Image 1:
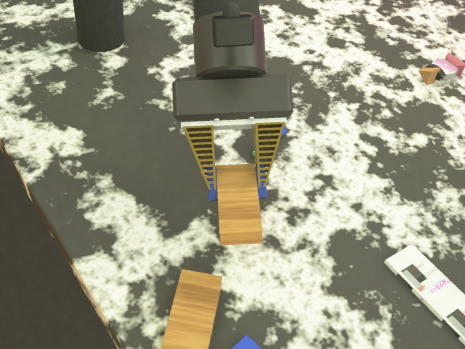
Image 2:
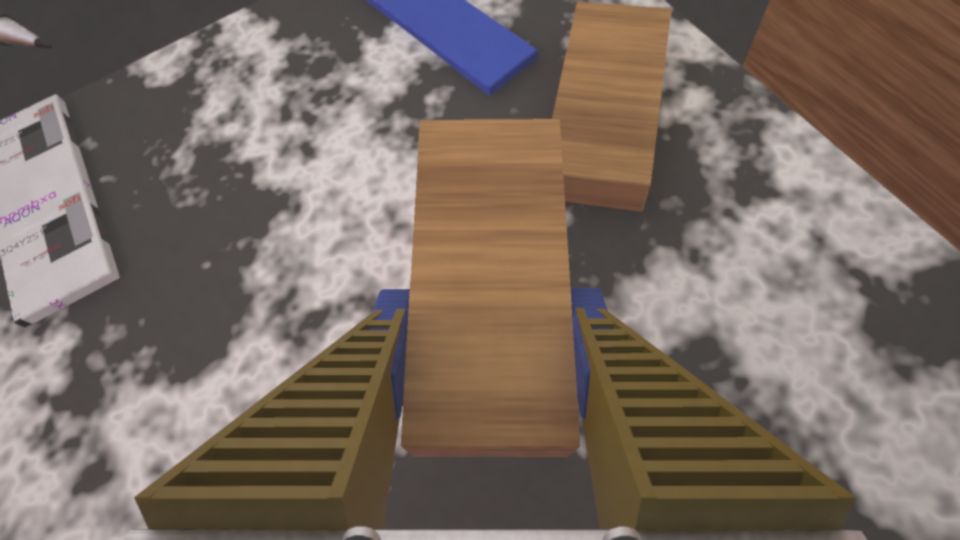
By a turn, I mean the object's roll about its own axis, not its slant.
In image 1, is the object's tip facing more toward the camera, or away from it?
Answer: toward
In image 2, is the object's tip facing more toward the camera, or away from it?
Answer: away
